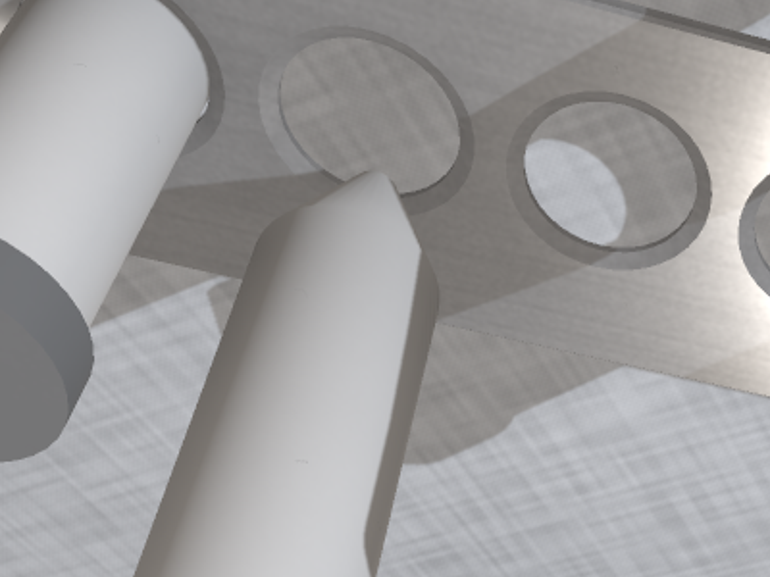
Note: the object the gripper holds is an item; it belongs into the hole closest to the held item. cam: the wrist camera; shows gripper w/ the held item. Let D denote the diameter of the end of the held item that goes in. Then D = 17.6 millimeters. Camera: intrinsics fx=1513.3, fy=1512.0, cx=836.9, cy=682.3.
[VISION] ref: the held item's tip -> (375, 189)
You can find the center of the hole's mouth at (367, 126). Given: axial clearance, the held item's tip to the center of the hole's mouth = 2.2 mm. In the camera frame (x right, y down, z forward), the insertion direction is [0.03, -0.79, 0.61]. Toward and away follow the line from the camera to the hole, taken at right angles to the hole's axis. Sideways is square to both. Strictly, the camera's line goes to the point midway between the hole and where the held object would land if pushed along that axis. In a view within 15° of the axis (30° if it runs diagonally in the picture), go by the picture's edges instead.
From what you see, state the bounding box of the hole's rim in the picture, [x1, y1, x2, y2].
[276, 43, 457, 202]
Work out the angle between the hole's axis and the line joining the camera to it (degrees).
37°
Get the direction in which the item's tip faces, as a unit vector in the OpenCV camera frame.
[-0.02, -0.78, 0.62]
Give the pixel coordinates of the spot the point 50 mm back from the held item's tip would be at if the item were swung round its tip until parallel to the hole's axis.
(242, 544)
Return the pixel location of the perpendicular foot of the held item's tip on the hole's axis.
(362, 139)
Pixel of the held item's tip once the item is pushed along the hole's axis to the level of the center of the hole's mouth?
(380, 176)
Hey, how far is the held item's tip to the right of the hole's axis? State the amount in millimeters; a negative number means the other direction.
2.8
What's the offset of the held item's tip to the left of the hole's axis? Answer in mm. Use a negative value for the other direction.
-2.8
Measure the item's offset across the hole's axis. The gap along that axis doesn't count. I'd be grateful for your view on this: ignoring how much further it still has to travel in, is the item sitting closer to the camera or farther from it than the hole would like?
farther
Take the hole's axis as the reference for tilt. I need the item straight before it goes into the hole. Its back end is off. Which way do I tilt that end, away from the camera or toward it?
Away from the camera.
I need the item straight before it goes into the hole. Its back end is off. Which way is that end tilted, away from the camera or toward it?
Toward the camera.
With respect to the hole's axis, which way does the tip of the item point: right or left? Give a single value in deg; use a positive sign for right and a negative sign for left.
-2
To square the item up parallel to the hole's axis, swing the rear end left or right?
Left
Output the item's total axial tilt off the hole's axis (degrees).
3°
